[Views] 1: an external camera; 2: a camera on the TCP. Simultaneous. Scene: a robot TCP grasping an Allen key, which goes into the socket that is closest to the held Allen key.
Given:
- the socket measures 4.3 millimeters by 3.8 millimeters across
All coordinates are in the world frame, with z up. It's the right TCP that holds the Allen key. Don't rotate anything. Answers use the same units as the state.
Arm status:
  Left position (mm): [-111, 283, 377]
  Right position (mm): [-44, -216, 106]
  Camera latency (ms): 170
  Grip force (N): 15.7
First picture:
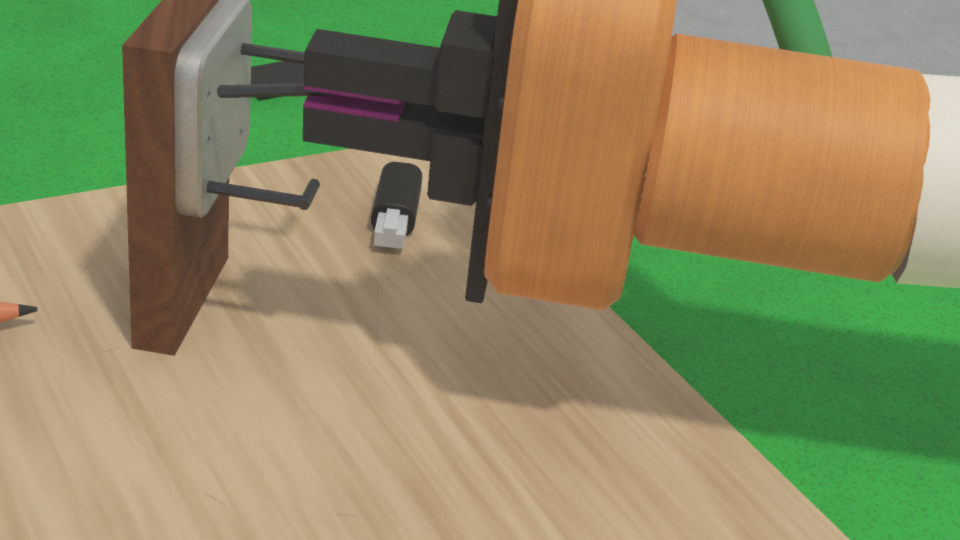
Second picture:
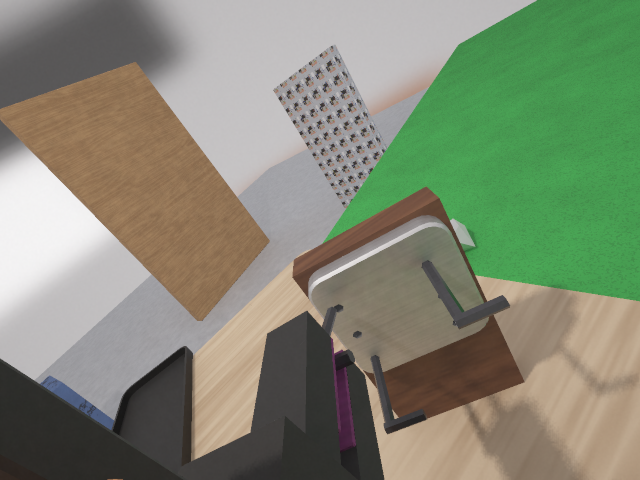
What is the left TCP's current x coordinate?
-111
